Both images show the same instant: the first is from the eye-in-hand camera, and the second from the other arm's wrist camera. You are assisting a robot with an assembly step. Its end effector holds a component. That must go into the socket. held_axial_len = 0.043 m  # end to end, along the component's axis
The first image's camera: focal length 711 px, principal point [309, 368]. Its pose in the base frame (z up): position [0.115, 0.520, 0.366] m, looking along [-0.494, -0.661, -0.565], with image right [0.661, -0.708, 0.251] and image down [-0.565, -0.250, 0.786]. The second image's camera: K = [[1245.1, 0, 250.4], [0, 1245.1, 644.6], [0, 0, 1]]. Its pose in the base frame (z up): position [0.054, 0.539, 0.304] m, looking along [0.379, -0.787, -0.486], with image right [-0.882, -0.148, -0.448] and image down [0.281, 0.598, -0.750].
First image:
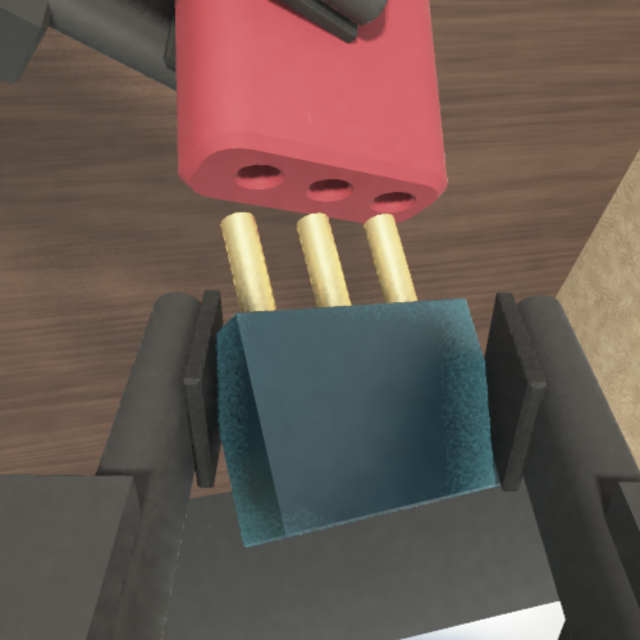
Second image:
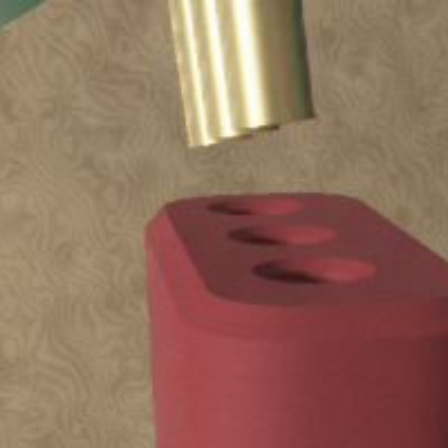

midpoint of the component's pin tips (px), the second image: [244, 135]
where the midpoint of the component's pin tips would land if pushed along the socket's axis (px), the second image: [245, 250]

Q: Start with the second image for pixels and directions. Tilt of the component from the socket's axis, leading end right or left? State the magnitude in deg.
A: 7 deg right

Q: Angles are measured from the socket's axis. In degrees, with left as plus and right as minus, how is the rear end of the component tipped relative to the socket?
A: +7°
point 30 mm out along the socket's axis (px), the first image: [341, 378]

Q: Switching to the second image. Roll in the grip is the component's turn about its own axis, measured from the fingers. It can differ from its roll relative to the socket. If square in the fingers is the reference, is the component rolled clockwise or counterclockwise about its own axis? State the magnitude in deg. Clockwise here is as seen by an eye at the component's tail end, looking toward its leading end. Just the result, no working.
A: 28 deg clockwise
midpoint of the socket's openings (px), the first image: [329, 190]

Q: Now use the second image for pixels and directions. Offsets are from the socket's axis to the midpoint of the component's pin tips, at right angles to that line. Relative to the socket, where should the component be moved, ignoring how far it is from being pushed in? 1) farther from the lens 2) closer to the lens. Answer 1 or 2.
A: 1
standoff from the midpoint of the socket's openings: 7.2 mm

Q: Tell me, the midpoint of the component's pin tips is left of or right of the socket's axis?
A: left

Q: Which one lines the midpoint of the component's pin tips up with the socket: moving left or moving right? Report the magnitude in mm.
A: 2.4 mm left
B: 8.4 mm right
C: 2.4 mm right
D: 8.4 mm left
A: C
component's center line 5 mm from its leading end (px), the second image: [233, 50]
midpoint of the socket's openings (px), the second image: [280, 234]
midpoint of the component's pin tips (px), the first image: [312, 221]
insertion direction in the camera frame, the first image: [-0.05, -0.98, 0.20]
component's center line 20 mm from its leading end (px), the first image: [345, 348]

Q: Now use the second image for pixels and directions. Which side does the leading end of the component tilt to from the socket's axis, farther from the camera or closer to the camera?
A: closer

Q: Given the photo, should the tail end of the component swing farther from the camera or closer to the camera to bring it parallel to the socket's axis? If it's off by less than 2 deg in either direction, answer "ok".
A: closer
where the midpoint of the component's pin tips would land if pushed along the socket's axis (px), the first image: [309, 175]

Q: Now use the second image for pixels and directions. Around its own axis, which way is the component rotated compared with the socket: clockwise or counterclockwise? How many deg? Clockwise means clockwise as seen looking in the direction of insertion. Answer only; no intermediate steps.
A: 0 deg

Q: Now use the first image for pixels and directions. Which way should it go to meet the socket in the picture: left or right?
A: Right

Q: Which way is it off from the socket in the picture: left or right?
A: Left

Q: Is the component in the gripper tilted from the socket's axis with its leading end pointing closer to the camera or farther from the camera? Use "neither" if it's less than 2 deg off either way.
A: neither
